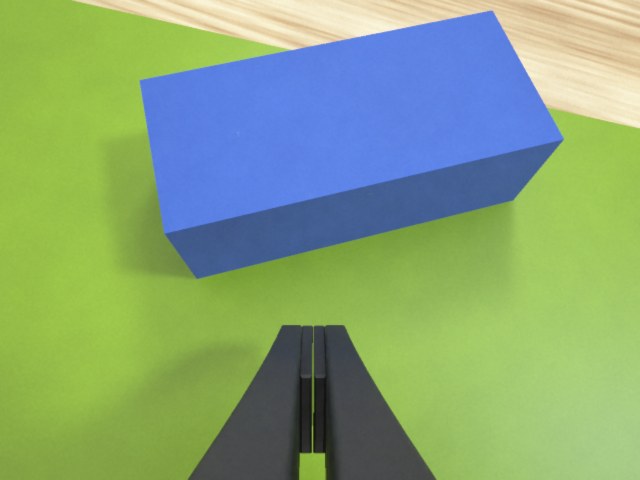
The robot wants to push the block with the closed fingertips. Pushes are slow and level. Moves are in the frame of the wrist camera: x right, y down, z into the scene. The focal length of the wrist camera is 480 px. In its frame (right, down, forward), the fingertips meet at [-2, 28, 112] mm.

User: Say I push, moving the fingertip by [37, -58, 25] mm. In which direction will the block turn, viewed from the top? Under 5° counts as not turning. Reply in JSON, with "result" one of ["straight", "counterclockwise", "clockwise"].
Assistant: {"result": "counterclockwise"}
